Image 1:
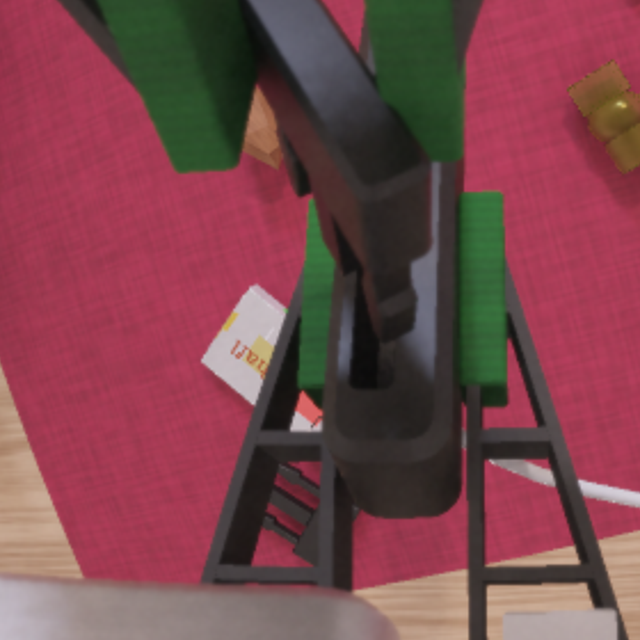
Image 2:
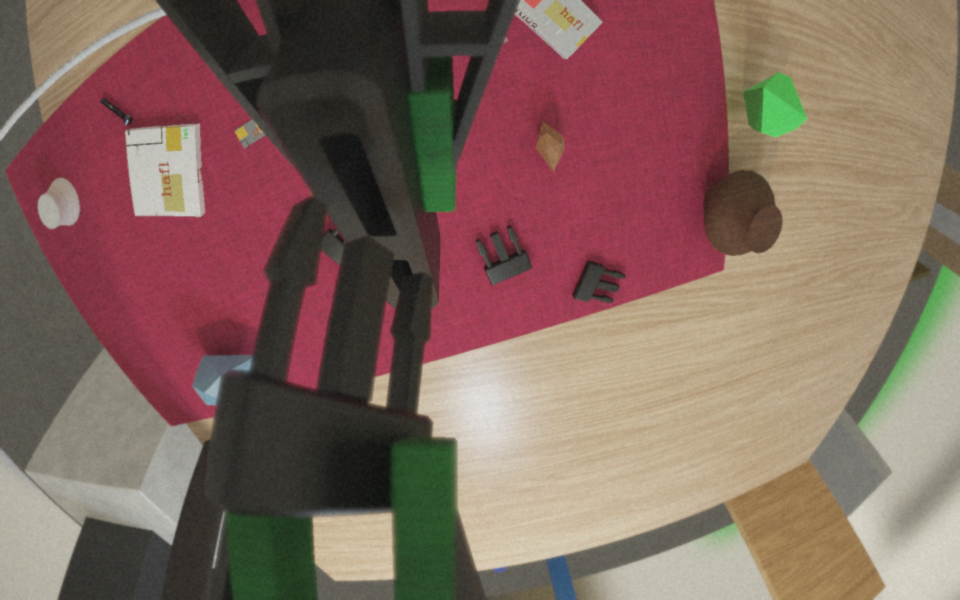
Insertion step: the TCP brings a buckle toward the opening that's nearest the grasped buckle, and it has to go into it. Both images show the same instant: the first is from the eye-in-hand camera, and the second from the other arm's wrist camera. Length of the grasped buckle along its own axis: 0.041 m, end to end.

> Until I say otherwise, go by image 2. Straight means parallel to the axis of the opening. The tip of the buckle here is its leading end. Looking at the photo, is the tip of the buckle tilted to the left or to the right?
To the right.
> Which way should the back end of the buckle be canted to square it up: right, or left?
It should be canted right.
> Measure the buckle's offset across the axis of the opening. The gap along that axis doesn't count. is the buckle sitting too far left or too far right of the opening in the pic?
too far right
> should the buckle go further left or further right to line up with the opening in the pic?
further left
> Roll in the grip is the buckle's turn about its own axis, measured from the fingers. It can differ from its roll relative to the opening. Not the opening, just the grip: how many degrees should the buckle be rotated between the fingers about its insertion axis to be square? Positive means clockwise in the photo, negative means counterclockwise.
30.5°
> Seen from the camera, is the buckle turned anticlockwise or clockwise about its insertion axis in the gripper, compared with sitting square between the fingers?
Anticlockwise
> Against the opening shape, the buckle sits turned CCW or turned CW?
CCW
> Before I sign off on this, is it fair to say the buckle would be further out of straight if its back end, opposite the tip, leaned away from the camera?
No
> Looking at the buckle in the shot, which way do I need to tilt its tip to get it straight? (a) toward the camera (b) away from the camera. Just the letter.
a
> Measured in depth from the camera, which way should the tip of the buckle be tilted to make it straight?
Toward the camera
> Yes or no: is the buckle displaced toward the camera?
Yes
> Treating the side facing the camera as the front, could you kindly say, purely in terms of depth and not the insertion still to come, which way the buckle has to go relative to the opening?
Toward the back
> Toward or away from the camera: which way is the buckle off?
Toward the camera
